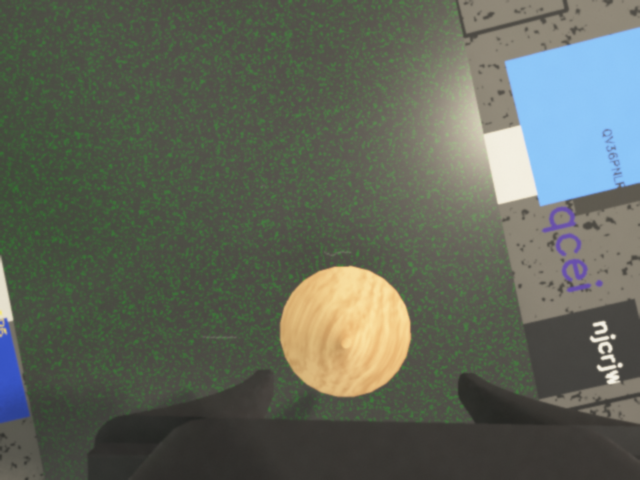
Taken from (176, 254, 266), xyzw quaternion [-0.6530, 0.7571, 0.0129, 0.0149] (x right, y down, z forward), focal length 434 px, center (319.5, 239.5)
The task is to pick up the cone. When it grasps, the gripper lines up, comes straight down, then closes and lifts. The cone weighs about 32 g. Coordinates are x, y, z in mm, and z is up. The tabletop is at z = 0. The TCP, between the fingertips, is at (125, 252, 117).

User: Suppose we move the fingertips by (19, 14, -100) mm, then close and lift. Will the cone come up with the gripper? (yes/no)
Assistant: no

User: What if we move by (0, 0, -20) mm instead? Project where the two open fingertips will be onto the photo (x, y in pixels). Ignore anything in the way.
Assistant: (282, 366) and (444, 369)

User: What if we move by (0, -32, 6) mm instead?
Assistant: (365, 376) and (560, 379)

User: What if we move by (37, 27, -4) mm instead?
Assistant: (186, 286) and (363, 288)

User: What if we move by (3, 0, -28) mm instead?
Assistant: (282, 353) and (437, 355)

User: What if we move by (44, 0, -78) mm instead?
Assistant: (283, 252) and (404, 253)

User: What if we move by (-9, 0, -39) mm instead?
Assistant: (290, 374) and (435, 377)

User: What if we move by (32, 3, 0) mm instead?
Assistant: (253, 292) and (436, 294)
